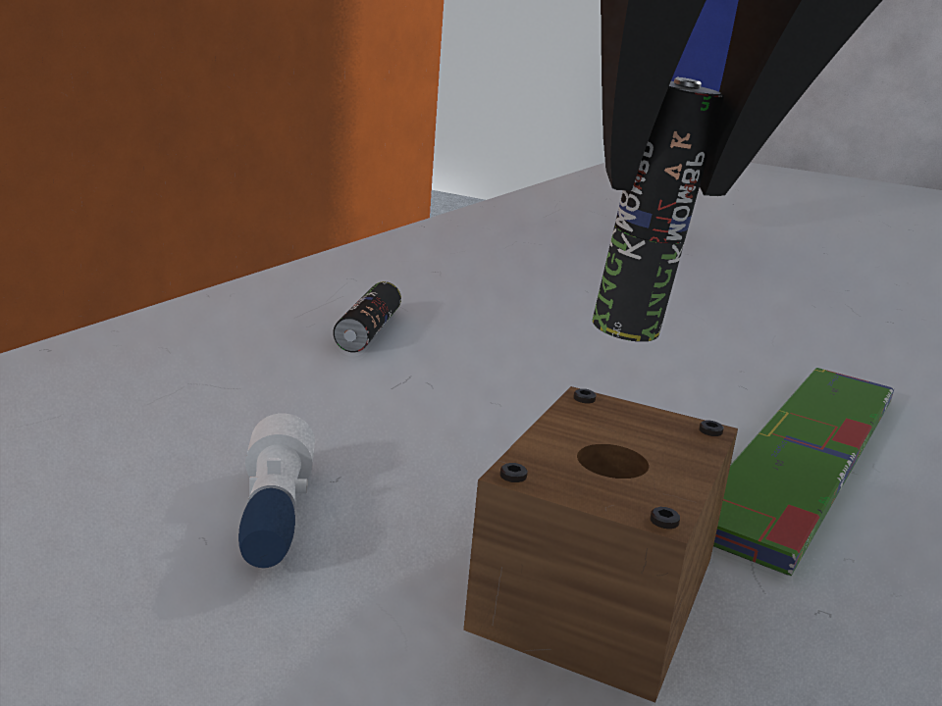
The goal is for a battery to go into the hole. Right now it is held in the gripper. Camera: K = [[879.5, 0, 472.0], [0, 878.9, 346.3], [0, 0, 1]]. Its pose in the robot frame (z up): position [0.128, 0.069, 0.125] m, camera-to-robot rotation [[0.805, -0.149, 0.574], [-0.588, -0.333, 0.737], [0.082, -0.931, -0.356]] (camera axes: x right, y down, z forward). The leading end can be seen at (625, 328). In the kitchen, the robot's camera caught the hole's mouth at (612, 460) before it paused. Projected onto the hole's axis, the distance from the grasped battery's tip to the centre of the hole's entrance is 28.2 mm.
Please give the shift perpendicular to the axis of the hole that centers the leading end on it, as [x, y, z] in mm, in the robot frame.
[-3.2, -5.1, 0.0]
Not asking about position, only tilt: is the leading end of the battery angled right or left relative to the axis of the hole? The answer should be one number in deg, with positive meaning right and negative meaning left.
-5
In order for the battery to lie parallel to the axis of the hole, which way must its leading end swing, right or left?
right
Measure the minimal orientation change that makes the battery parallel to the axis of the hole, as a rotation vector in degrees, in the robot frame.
[-5, -2, 0]
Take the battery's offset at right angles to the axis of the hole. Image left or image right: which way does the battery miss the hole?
Image left
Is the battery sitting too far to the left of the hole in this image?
Yes
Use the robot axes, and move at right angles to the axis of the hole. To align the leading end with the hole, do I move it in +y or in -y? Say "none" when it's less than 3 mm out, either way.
-y
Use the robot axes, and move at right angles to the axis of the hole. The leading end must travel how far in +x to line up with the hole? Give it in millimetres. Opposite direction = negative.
-3.2
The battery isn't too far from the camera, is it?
Yes, it is.
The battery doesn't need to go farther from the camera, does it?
No, it doesn't.
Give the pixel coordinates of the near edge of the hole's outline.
(610, 477)
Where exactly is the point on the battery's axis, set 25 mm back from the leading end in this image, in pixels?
(654, 214)
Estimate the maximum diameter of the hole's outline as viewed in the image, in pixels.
73
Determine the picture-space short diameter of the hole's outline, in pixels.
33
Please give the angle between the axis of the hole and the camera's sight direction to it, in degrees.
63
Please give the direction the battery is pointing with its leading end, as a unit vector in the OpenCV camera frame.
[-0.16, 0.90, 0.40]
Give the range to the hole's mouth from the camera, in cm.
19.4 cm
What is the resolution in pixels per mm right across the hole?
4.7
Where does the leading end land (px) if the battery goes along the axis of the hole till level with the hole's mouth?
(606, 447)
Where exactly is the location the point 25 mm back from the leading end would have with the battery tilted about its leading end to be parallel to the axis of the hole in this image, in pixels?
(642, 211)
